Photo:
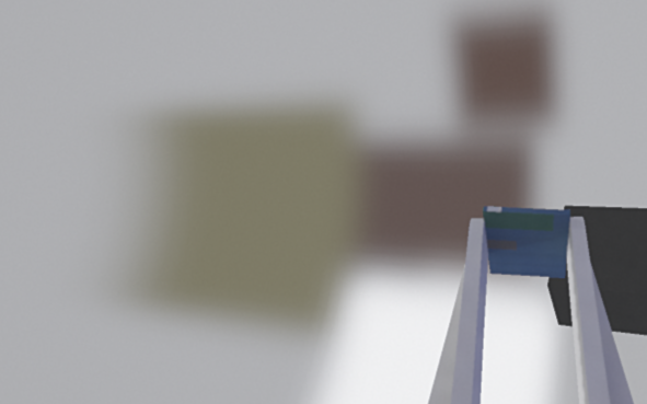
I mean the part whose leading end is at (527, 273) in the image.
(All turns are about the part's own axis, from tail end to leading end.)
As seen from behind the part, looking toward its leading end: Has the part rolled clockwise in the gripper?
yes
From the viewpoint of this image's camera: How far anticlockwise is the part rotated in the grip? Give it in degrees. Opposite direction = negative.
-4
